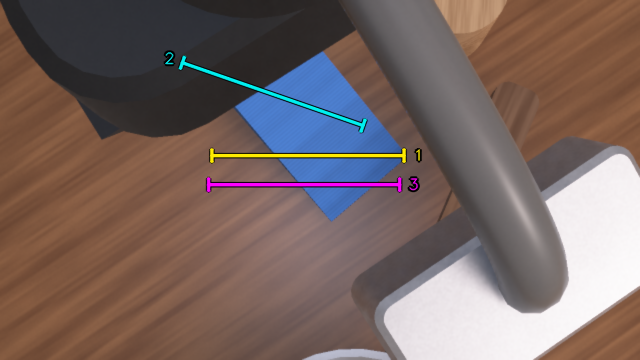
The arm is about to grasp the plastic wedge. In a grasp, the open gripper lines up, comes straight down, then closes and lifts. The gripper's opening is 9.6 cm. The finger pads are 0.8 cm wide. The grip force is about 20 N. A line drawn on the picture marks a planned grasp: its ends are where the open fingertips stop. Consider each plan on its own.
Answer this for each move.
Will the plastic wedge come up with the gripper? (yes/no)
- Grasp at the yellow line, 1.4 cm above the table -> no
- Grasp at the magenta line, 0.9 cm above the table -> no
